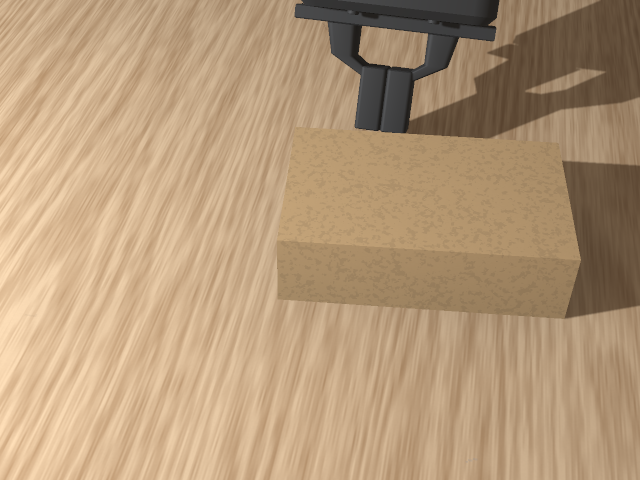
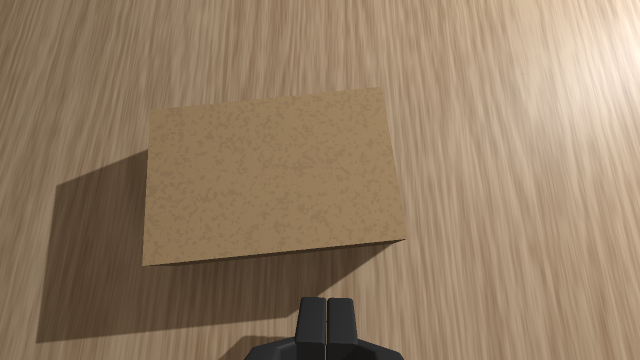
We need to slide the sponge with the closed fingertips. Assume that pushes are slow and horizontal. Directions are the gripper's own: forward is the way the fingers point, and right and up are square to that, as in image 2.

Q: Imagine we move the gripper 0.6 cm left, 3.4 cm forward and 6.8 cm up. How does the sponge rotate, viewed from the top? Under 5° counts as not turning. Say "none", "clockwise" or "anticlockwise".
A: anticlockwise

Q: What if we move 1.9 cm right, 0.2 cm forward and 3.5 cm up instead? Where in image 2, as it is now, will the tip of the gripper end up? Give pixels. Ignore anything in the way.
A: (373, 240)

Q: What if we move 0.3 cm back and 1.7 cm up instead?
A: (328, 283)
